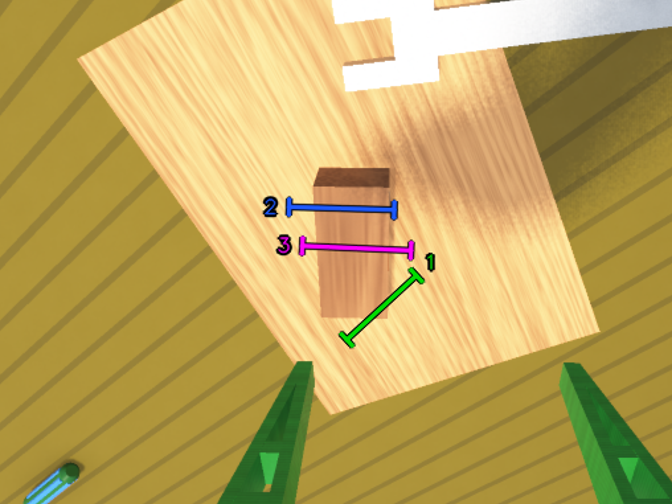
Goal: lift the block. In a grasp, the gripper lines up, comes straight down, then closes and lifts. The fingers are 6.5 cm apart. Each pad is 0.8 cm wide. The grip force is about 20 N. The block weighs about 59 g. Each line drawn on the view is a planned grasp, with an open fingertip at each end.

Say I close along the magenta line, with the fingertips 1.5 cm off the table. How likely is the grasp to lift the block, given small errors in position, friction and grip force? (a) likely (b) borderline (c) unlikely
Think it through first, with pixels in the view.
Open fingertips: [302, 245] and [411, 250]
Way in: clear.
The fingers overlap it by 1.1 cm from their tips.
Width at the pads: 4.0 cm
Once gripped, the pads press on it head-on.
Weight: about 59 g
Center of mass: [354, 245], 0.1 cm horizontally from the middle of where it's gripped
The pads can hold that.
Answer: a
